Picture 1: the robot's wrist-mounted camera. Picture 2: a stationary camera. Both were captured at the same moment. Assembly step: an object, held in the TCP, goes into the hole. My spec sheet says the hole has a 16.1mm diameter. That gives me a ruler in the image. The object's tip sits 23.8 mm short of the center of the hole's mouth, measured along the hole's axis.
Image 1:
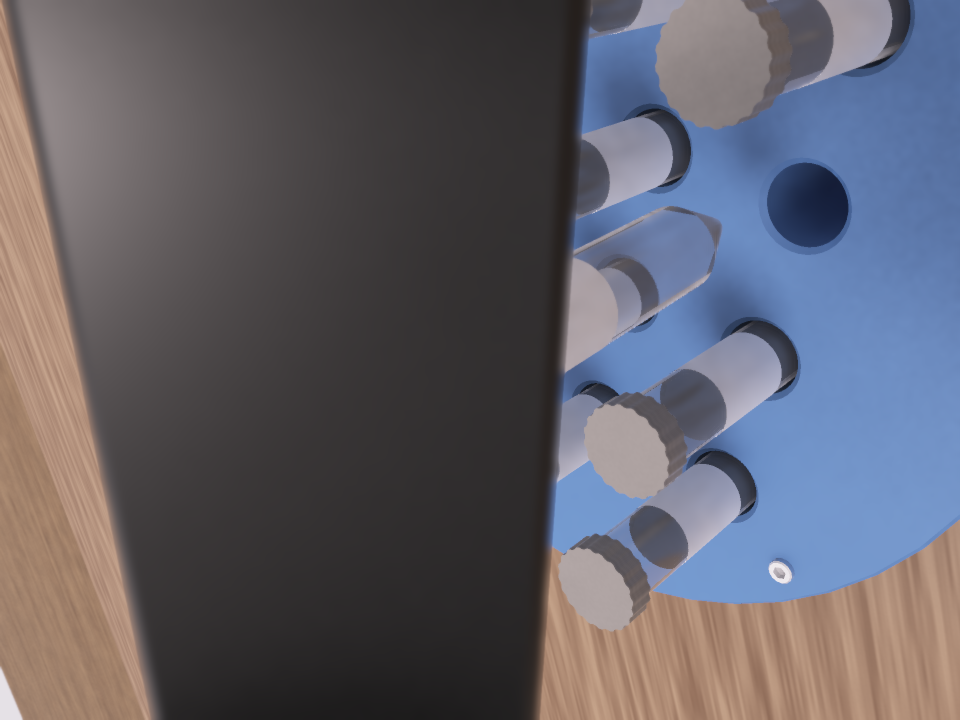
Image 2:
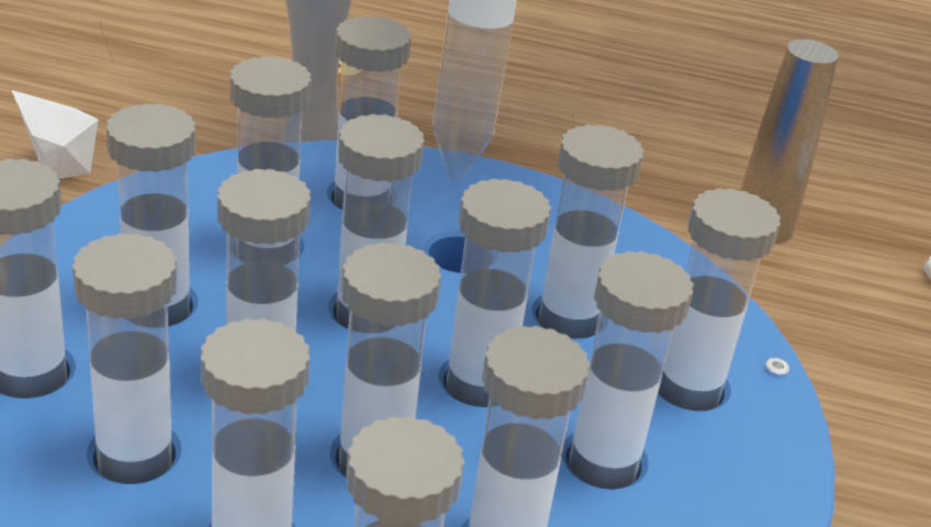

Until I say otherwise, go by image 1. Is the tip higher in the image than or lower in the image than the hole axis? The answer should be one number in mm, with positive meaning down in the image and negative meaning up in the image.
-4.1
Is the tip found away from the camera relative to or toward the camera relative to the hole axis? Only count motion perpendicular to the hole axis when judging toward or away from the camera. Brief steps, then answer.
Image 1: tip at x=713, y=227, hole at x=803, y=207
Image 2: tip at x=455, y=177, hole at x=461, y=251
Let g be the gap along the axis, d the offset away from image 1's camera, and s the offset downward in image 1
s ≈ -4.1 mm
In image 1 it looks 14.5 mm out along the axis: 0.5 g + 0.87 d + 0.02 s = 14.5
In image 2 it looks 17.2 mm out along the axis: 0.82 g - 0.57 d + 0.1 s = 17.2
Solving: g = 23.7 mm, d = 3.2 mm
Answer: Away
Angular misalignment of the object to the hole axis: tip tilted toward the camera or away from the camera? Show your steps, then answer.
Tip at x=713, y=227
30 mm back along its center line: x=618, y=281
If it were straight, that would be at x=609, y=278
The difference has a component of 6.7 px toward the camera
At about 5.03 px/mm, that's 6.7 / 5.03 = 1.3 mm
Its tail end leans asin(1.3 / 30) = 2° that way, so its tip points away from the camera
Answer: Away
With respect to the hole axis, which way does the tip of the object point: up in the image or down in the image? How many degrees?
2° up
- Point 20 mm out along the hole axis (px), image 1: x=749, y=235
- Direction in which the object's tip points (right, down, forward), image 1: [0.64, -0.36, 0.68]
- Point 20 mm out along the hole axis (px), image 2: x=469, y=183
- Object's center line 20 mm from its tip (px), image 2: x=467, y=101
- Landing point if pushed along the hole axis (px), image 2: x=445, y=258
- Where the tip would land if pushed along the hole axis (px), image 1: x=779, y=194
